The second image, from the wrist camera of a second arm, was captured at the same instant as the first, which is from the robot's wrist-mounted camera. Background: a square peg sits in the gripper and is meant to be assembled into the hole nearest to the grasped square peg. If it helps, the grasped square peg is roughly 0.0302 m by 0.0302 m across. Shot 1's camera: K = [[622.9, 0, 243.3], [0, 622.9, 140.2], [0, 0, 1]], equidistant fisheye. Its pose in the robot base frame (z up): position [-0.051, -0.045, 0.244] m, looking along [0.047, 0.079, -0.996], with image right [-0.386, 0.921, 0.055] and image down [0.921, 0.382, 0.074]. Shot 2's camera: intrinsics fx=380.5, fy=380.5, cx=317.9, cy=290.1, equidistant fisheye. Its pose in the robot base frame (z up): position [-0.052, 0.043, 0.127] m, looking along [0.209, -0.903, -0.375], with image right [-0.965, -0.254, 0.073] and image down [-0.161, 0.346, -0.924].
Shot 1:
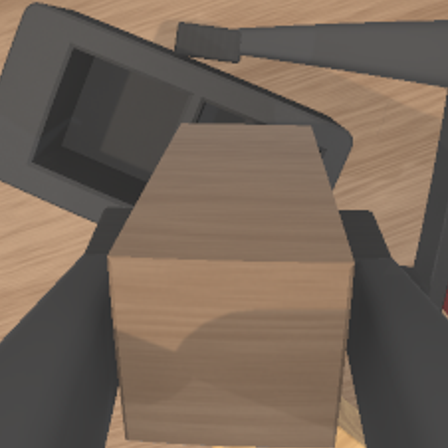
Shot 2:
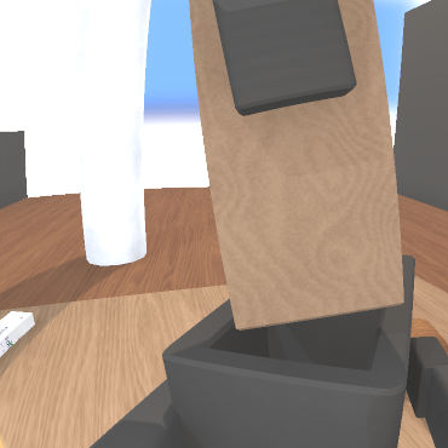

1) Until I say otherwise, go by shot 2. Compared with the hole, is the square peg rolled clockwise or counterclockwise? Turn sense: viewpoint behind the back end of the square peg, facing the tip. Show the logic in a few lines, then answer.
Across its tip, its midline runs from x=244, y=302 to x=378, y=282
Matched to the hole, that would run from x=250, y=293 to x=380, y=290
So it's rolled about 22° counterclockwise
=> Counterclockwise
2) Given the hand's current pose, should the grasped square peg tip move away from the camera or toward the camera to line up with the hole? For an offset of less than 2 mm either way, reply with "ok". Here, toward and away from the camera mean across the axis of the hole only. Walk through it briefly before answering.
Shot 2: tip at x=312, y=292, hole at x=304, y=322
Shot 1: tip at x=245, y=185, hole at x=238, y=184
Let g be the gap along the axis, d the offset away from shot 2's camera, and s the offset to the right in shot 2
s ≈ 1.7 mm
In shot 2 it looks 6.3 mm out along the axis: 0.91 g + 0.42 d = 6.3
In shot 1 it looks 1.5 mm across the axis (right is positive): -0.99 d + 0.1 s = 1.5
Solving: g = 7.5 mm, d = -1.3 mm
=> ok
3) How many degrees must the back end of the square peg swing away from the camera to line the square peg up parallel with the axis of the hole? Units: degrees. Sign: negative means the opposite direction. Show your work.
If it were straight, the square peg would be seen about 70° from end-on
It's seen about 71° from end-on
Its back end leans 71 - 70 = 1° away from the camera, so its tip points toward the camera
=> -1
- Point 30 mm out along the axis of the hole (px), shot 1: x=238, y=216
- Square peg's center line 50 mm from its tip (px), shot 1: x=236, y=282
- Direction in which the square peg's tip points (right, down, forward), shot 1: [0.03, -0.25, 0.97]
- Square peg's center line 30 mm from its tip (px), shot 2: x=294, y=148
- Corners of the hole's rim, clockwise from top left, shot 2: x=206, y=345, x=265, y=292, x=383, y=302, x=365, y=367
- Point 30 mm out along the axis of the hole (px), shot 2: x=302, y=184
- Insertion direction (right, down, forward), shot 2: [0.00, 0.94, 0.34]
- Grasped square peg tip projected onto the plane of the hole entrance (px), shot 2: x=312, y=324
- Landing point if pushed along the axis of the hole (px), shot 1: x=244, y=178
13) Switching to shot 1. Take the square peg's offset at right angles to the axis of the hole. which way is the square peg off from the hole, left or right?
right
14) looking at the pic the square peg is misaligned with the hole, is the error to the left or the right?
to the right
